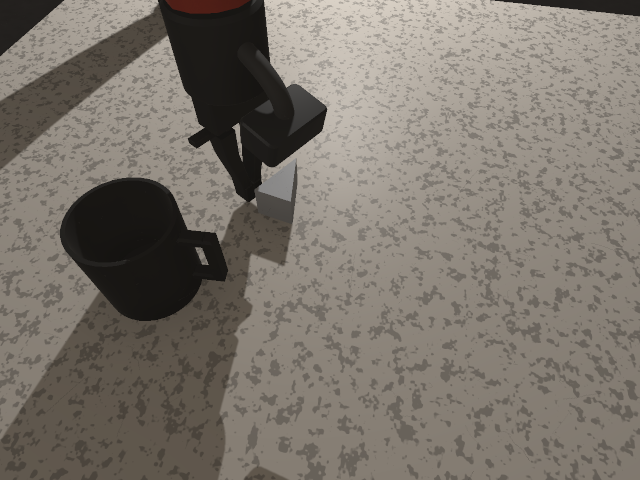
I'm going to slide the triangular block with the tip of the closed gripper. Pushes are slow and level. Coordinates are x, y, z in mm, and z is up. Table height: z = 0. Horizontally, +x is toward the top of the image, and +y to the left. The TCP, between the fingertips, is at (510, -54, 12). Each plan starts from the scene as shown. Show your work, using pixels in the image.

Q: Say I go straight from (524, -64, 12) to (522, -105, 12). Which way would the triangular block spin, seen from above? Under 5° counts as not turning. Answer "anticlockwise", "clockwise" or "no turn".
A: Center of mass: (281, 194)
Path: (259, 182) to (299, 183)
Looking along the push, its line passes 21 mm left of the center of mass.
Pushing on the left turns it clockwise.
Answer: clockwise

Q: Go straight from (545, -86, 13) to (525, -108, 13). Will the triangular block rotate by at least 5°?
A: Center of mass: (281, 194)
Path: (281, 167) to (301, 180)
Looking along the push, its line passes 30 mm left of the center of mass.
Pushing on the left turns it clockwise.
Answer: Yes.

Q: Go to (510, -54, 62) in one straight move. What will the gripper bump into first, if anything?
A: Path of the gripper's tip: (249, 192) to (242, 156)
Height above the table: 12 mm to 62 mm
Nothing is in the way.
Answer: Nothing
